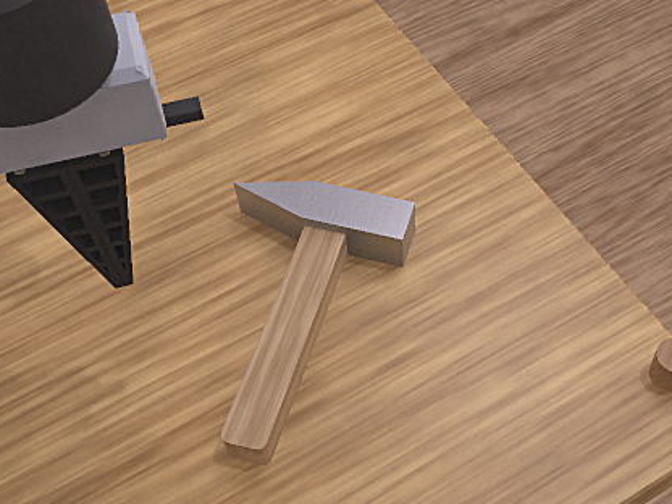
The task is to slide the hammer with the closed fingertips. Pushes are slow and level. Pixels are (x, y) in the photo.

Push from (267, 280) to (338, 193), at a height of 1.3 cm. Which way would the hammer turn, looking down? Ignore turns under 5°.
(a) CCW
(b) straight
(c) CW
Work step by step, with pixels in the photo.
In the photo, it goes mostly up.
The center of mass is at (335, 229).
The push's line passes left of the center of mass.
Pushing up, left of the center of mass, turns it clockwise.
Answer: c
